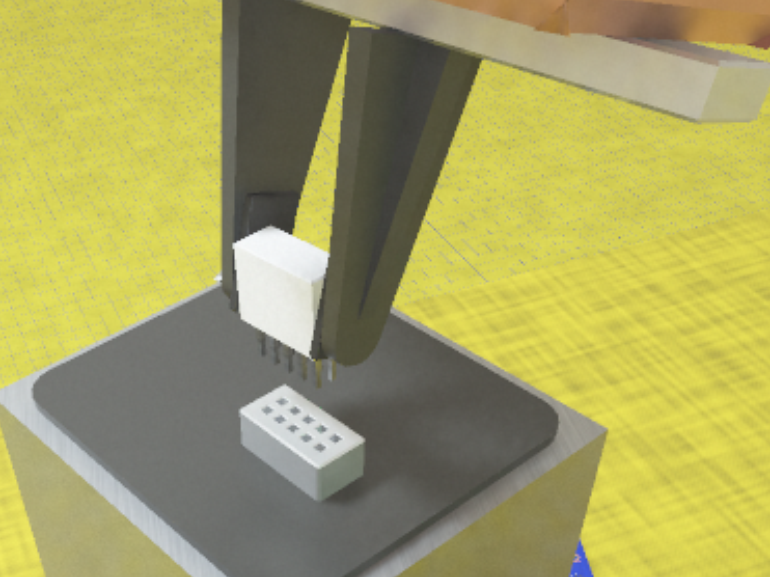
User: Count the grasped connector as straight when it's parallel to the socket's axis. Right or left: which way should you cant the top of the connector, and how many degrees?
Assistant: Right, 2 degrees
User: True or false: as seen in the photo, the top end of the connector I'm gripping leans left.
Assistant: True
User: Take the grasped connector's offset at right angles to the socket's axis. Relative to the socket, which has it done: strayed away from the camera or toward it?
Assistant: away
